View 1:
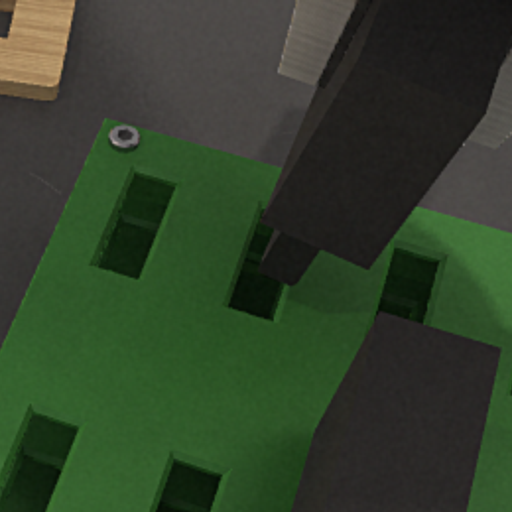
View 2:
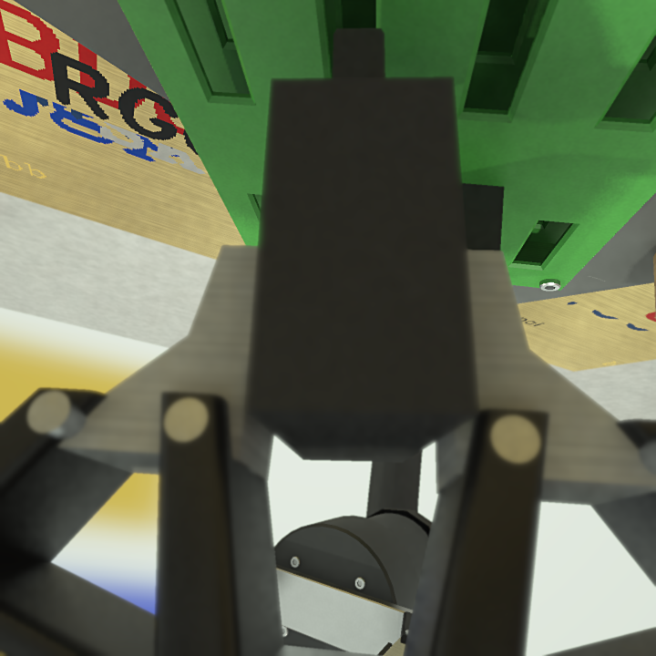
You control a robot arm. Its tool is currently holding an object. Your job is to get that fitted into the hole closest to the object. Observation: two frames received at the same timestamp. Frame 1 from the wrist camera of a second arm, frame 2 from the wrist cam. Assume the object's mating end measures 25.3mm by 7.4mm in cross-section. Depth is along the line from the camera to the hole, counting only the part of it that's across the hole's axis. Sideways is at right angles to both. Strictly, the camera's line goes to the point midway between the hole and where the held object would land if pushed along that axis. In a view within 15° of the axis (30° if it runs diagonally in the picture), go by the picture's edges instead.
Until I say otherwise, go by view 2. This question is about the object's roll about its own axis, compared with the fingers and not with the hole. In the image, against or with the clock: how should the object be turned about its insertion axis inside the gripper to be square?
against the clock
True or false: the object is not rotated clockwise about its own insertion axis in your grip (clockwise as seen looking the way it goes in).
False
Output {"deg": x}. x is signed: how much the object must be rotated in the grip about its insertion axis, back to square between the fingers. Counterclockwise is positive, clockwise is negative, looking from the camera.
{"deg": 3}
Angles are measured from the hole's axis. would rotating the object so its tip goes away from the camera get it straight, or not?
no
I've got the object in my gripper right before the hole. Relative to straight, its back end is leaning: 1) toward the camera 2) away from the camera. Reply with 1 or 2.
1
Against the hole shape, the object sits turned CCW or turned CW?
CW
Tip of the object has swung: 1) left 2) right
1
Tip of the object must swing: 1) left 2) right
2
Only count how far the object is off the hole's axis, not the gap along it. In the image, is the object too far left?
No
